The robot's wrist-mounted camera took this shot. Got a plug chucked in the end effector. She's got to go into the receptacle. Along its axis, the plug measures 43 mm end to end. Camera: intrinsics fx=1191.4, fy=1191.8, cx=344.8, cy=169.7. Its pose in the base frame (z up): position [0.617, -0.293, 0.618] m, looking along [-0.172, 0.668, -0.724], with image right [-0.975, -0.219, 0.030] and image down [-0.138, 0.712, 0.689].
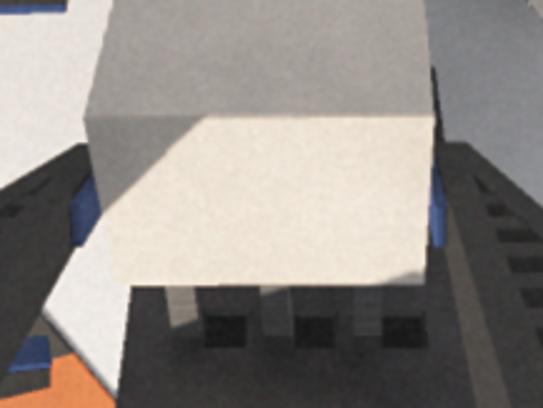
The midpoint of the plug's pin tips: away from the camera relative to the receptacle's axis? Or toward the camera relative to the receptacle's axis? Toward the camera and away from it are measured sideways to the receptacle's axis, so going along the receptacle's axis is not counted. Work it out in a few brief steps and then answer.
Tip at [279, 291], receptacle at [313, 294]
Gap along the axis ≈ 2.7 mm
Pushed straight in, it lands at [279, 303]
Its miss has a component of 9.7 px toward the camera
Scale that way ≈ 5.5 px/mm
Offset = 9.7 / 5.5 = 1.8 mm
Answer: toward
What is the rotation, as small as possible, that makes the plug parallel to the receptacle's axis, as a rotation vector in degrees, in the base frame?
[0, 0, -3]
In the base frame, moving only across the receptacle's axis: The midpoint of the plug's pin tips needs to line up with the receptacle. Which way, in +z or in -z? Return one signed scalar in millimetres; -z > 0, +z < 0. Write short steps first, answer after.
Move right ≈ 4.7 mm, along [-0.98, -0.17, 0.02]
Move away from the camera ≈ 1.8 mm, along [-0.02, 0.00, -1.00]
z: 4.7 × 0.02 + 1.8 × -1.0 = -1.7 mm
Answer: +1.7
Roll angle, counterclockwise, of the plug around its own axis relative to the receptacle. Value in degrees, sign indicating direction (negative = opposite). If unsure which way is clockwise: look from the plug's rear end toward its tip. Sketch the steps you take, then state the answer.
Across its tip, its midline runs from [179, 291] to [380, 290]
Matched to the receptacle, that would run from [178, 293] to [380, 288]
So it's rolled about 2° clockwise
Answer: -2
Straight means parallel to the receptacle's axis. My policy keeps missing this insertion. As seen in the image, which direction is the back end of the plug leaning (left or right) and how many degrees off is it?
Left, 3 degrees
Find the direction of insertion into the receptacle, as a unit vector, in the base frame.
[-0.17, 0.98, 0.00]
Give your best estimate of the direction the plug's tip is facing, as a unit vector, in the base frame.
[-0.22, 0.98, 0.00]
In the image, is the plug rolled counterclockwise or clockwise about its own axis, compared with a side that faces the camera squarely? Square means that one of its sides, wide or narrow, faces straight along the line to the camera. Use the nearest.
clockwise
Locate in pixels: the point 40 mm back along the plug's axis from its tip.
[265, 61]
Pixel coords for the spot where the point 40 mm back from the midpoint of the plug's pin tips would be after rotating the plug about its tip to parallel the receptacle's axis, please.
[282, 61]
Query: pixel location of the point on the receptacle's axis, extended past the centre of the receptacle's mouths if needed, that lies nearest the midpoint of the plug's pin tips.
[314, 282]
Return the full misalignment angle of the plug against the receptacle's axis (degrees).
3 degrees
